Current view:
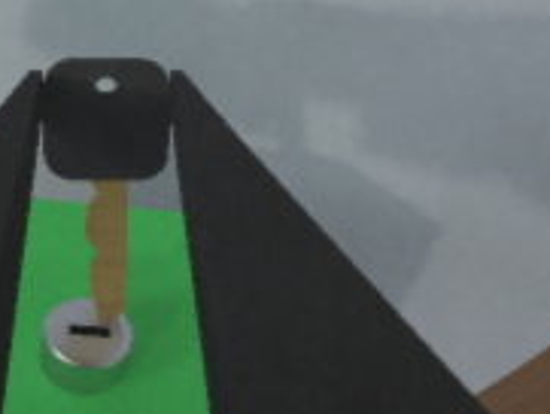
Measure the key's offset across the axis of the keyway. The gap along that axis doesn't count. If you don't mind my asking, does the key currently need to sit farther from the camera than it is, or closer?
closer

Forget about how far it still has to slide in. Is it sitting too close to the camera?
No

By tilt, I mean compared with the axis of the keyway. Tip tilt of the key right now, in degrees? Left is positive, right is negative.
-11°

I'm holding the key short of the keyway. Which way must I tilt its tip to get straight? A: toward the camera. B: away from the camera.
B

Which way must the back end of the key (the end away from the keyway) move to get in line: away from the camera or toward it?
Toward it

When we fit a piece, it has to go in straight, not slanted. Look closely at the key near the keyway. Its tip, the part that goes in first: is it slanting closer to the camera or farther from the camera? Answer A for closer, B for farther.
A

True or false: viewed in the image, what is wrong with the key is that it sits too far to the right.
True

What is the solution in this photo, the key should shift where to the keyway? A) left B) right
A

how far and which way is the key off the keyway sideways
2.8 mm right
